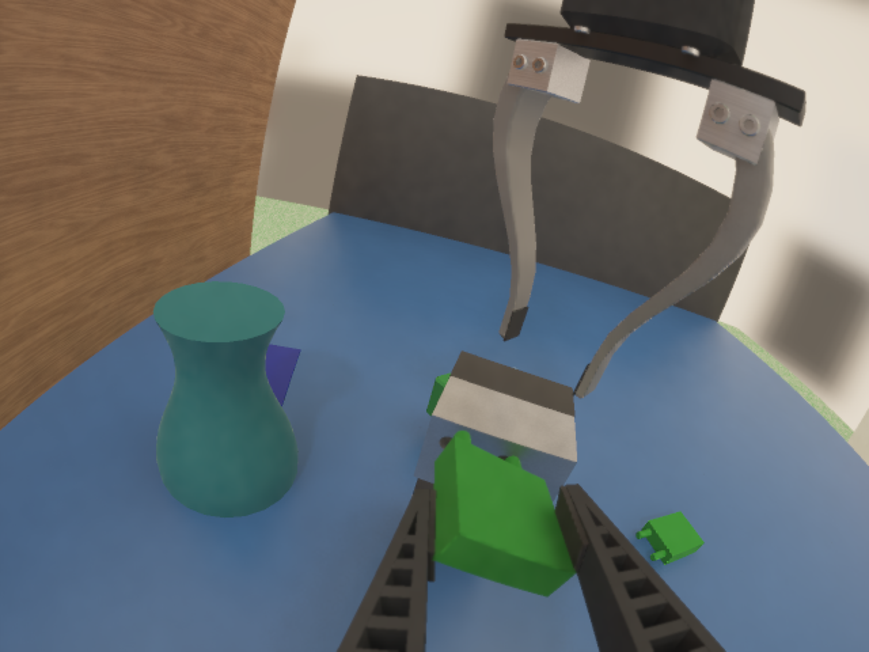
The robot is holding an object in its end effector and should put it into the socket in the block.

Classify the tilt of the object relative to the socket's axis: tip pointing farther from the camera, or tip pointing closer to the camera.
farther

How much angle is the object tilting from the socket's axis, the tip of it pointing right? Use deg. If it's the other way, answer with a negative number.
-13

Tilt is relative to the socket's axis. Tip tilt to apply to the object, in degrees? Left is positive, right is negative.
-13°

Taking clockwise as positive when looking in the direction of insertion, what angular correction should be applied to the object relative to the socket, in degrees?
-17°

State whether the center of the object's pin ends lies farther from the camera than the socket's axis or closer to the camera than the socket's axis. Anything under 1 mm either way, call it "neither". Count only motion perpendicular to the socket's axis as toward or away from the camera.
closer

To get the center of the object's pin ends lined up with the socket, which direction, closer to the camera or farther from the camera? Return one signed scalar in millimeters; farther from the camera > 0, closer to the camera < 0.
4.8

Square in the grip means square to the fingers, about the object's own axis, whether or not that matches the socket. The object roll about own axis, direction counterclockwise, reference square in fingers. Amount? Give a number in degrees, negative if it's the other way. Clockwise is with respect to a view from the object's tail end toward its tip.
-31

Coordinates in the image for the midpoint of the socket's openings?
(475, 453)

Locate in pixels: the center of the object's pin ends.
(487, 449)

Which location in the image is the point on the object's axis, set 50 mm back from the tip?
(507, 565)

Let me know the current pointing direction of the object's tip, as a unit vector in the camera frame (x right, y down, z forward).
[0.01, -0.28, 0.96]

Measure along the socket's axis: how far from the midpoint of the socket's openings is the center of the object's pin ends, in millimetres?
2.3 mm

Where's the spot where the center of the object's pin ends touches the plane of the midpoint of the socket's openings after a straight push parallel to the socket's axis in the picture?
(488, 445)

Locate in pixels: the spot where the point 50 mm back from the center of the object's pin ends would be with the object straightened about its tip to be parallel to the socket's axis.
(455, 572)
